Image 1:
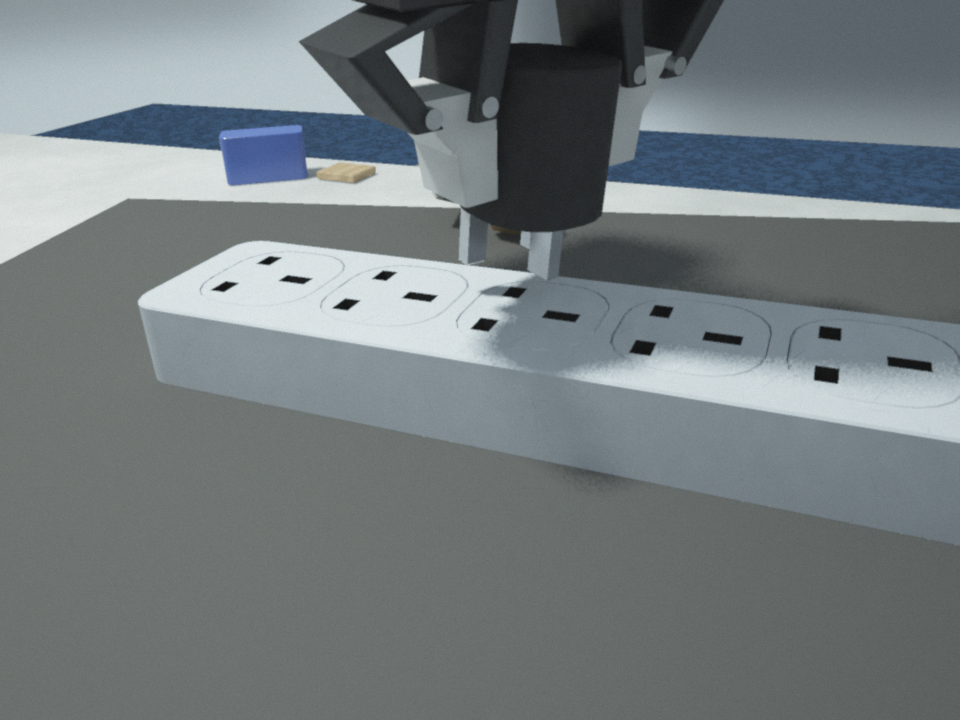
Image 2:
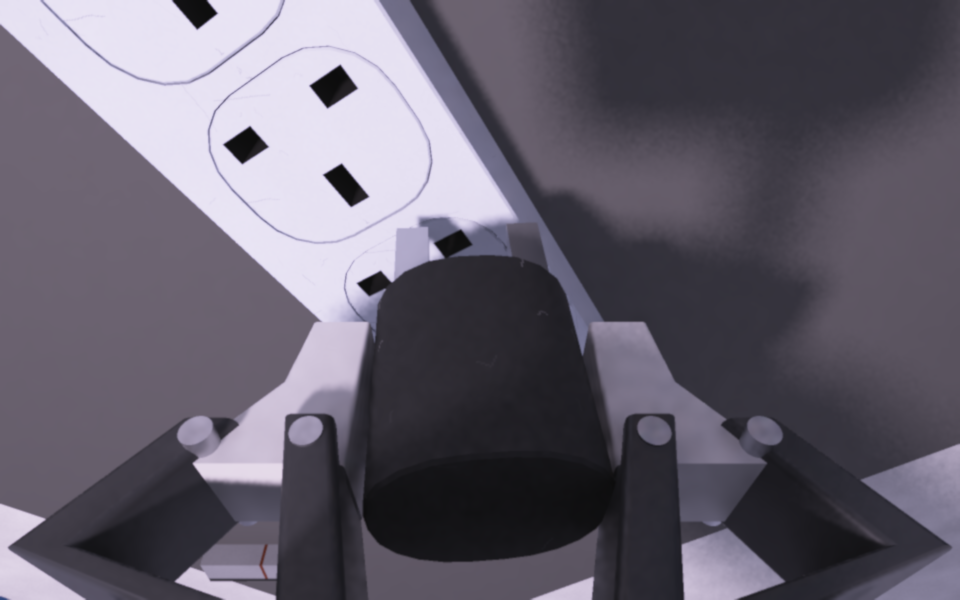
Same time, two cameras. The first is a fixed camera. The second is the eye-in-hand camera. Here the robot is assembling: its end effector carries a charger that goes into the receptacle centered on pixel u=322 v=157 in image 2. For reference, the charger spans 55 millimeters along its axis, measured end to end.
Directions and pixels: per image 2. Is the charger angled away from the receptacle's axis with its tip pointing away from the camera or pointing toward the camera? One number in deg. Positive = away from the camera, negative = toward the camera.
-4

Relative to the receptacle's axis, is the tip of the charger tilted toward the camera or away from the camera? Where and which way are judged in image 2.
Toward

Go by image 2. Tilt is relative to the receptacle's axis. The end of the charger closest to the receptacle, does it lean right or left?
It leans left.

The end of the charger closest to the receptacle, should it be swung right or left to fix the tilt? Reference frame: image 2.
It should be swung right.

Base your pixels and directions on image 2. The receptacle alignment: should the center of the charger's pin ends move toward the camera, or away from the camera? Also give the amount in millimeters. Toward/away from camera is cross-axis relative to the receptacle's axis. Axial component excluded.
15.0 mm toward

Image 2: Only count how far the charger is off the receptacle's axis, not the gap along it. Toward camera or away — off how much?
15.0 mm away from the camera.

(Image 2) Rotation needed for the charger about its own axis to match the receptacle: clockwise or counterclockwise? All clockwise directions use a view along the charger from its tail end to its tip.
Counterclockwise

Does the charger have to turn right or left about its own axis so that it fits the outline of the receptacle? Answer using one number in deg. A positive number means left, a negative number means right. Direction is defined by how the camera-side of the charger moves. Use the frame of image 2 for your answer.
30
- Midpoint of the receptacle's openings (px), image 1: (395, 293)
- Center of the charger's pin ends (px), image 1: (524, 265)
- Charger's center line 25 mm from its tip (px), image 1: (532, 176)
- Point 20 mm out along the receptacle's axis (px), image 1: (389, 224)
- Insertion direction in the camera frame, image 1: [0.03, 0.88, 0.47]
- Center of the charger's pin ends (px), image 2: (467, 266)
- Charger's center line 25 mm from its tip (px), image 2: (475, 356)
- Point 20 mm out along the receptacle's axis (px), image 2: (299, 210)
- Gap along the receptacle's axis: 7.4 mm
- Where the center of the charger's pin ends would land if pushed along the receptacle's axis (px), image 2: (467, 246)
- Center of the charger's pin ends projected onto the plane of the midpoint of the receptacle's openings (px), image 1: (525, 290)
